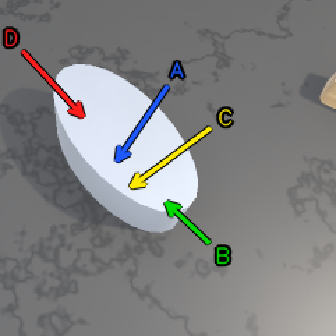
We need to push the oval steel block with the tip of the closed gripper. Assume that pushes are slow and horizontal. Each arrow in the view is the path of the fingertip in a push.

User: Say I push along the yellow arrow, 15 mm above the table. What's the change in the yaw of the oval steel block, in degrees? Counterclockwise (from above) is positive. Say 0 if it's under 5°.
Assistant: -35
